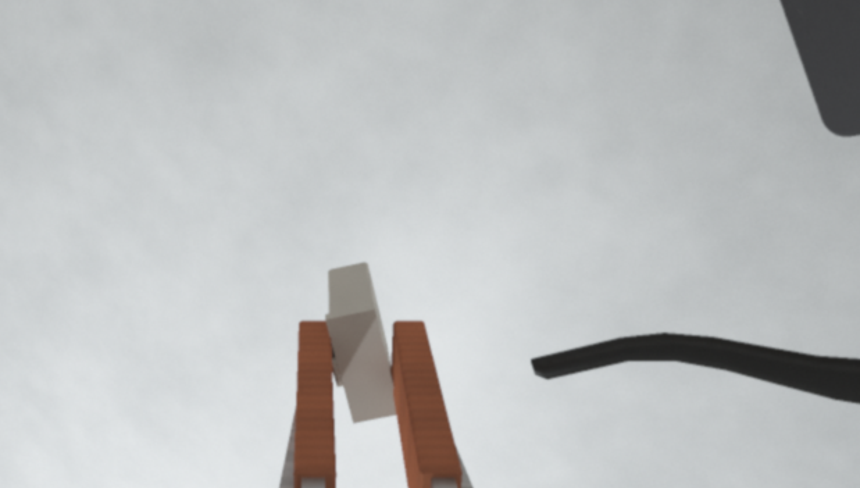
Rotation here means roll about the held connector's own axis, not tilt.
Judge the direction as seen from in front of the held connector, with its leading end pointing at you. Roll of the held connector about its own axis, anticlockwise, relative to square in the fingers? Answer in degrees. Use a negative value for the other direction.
-13.6
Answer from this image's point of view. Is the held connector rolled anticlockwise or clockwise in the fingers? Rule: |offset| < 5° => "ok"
Anticlockwise
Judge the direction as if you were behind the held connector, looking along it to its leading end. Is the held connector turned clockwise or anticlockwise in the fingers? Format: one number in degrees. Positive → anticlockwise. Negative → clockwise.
+13.6
